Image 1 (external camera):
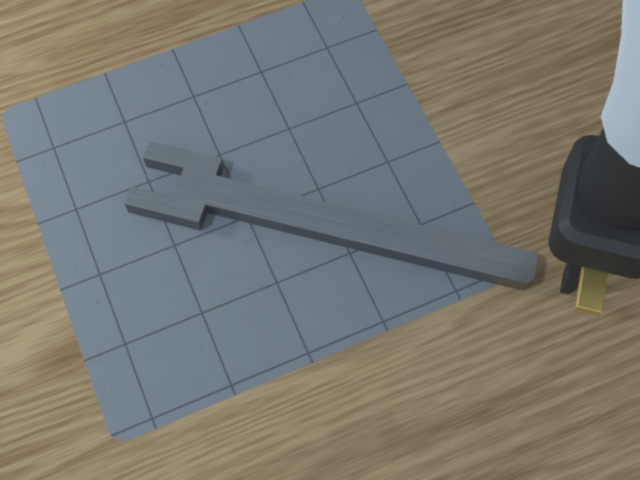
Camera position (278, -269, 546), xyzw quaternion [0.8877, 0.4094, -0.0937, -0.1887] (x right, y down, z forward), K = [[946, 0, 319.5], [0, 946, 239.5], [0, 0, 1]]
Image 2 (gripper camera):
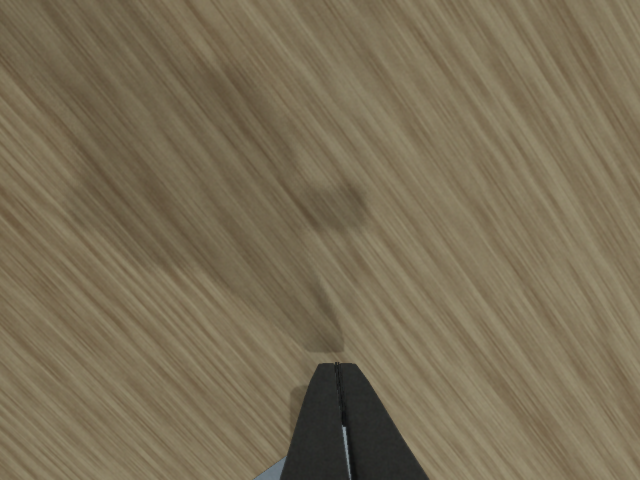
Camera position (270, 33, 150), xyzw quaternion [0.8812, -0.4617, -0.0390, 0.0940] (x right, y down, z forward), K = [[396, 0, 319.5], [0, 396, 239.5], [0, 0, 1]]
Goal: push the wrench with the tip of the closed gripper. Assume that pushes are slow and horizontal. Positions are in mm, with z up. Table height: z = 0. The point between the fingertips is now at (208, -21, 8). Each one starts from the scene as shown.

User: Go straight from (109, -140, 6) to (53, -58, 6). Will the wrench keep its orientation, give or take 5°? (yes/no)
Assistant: no

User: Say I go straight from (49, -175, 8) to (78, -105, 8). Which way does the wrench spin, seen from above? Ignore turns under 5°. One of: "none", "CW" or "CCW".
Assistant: none

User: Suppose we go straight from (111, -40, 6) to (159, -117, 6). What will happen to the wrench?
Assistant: It slides, and turns clockwise by about 30° (seen from above).

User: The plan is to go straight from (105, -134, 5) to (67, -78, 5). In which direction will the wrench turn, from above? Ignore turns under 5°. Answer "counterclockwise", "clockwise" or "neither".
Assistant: counterclockwise

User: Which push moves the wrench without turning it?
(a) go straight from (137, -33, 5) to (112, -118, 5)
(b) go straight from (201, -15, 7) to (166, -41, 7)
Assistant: (b)

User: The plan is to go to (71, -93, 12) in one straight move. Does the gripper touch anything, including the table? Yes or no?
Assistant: Yes
